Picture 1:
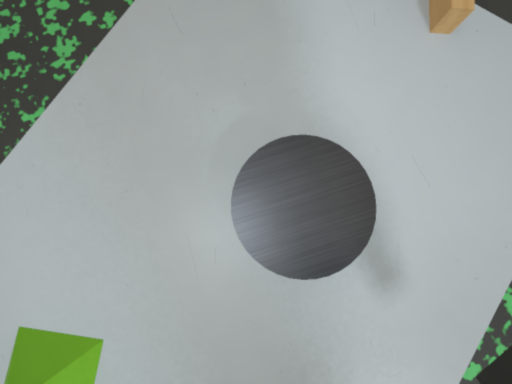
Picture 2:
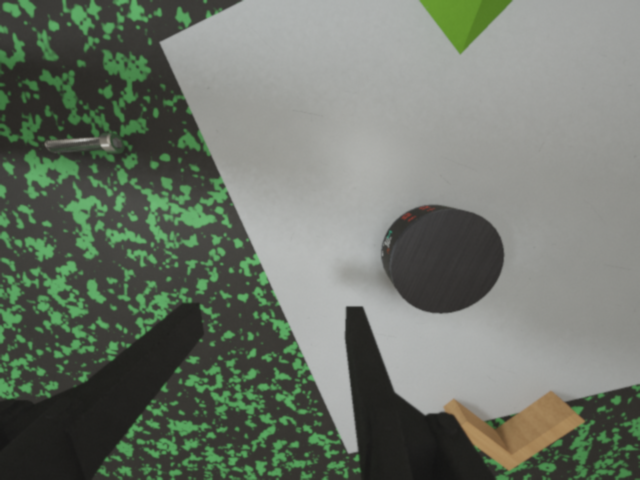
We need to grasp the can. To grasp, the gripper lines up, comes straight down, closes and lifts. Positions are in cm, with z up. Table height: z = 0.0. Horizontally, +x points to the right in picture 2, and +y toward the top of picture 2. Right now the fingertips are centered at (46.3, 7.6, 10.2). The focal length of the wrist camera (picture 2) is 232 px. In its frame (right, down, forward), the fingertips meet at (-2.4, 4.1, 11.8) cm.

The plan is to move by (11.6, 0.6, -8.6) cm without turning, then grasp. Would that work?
No

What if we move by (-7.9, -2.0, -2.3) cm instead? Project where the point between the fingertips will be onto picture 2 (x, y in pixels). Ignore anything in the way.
(159, 325)

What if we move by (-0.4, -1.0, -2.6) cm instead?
(277, 310)

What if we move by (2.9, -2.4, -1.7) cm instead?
(329, 340)

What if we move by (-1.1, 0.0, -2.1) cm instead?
(262, 299)

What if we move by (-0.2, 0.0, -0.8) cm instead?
(272, 311)

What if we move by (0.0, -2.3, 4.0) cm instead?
(252, 442)

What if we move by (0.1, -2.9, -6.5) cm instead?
(293, 304)
